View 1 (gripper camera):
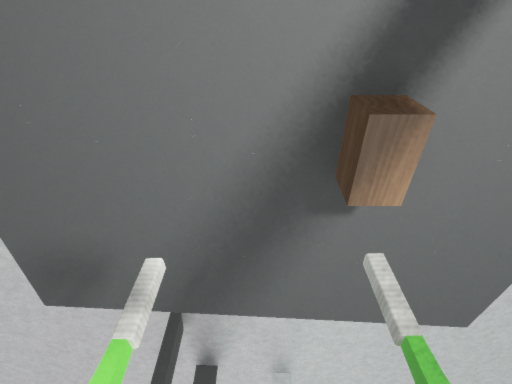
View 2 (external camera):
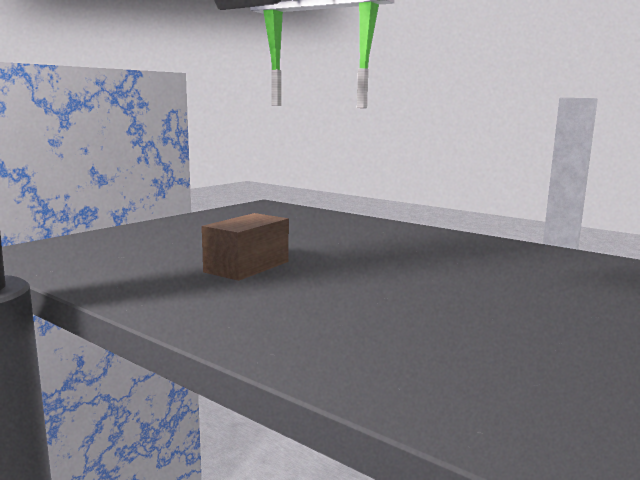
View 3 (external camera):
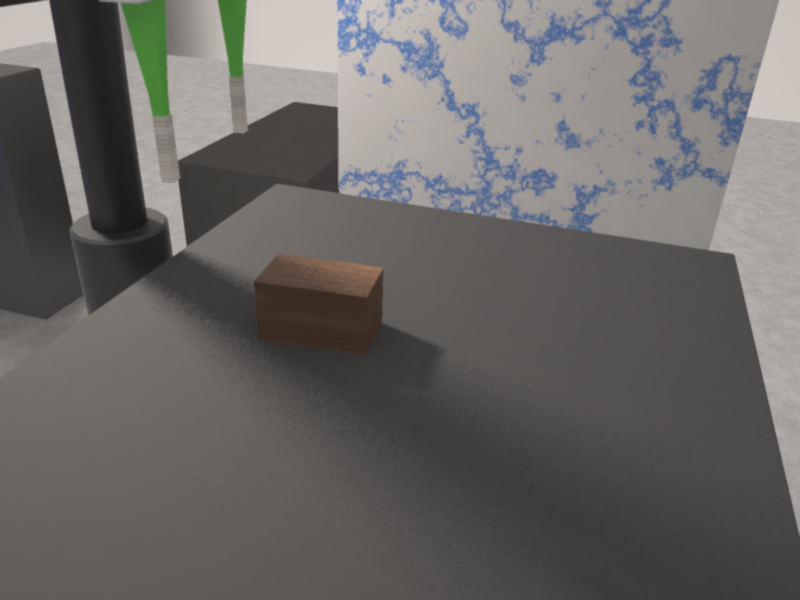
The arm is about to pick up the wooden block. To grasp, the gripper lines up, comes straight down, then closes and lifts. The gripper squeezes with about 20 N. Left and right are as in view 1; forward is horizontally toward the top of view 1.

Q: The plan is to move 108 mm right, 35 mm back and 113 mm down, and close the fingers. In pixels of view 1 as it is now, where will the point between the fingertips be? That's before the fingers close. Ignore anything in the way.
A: (391, 181)

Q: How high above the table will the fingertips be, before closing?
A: 61 mm

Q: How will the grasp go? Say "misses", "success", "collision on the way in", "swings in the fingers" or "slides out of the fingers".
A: misses
